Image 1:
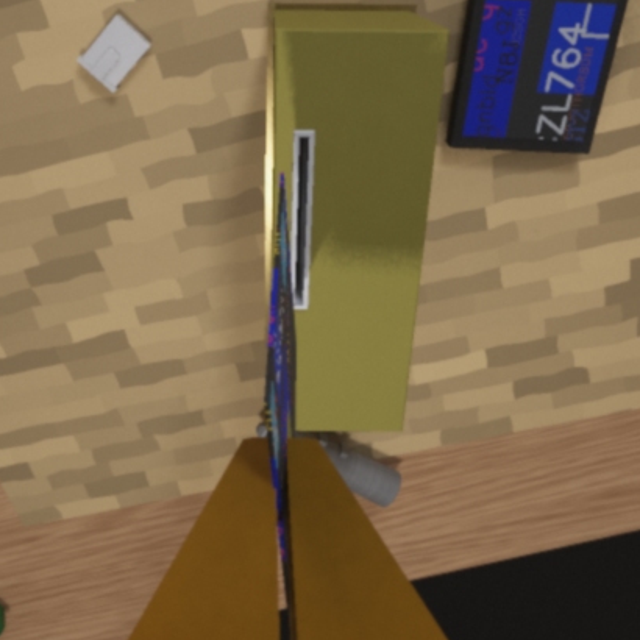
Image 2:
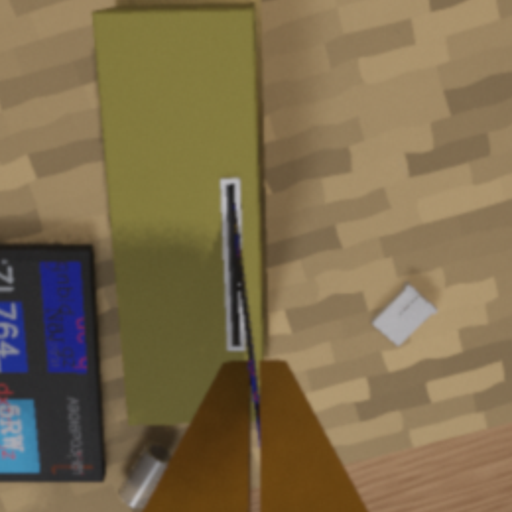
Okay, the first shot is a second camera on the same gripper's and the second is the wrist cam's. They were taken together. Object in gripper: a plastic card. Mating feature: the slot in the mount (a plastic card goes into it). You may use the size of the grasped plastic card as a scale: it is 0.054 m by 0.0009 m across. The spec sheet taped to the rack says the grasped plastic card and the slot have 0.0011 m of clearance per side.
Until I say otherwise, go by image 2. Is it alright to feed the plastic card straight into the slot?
Not yet. Tilt the plastic card's tail end 5.9 degrees away from the camera, pivoting on its leading end. Turn it 5.1 degrees clockwise, as seen from its tail end. Shift the plastic card 4 mm left and 1 mm away from the camera. Then push it straight in.
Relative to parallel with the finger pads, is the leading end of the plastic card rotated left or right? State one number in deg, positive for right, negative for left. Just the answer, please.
-2.3
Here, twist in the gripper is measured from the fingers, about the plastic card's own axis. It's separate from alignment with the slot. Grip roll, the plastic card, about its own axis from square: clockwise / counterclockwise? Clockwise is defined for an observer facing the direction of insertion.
counterclockwise
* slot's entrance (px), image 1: [301, 225]
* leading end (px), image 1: [289, 263]
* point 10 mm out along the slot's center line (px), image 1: [302, 238]
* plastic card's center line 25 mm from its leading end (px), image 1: [287, 315]
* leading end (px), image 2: [245, 294]
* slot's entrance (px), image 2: [233, 268]
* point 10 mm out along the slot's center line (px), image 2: [232, 278]
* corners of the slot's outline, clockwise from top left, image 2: [225, 183], [235, 183], [240, 346], [231, 347]
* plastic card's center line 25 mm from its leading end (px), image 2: [247, 317]
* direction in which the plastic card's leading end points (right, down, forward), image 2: [-0.06, -0.25, 0.97]
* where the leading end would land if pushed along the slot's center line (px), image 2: [246, 266]
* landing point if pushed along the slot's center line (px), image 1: [287, 227]
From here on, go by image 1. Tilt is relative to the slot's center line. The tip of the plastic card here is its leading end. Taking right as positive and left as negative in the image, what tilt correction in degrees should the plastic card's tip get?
-2.9°
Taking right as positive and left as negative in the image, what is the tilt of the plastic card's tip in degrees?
2.9°
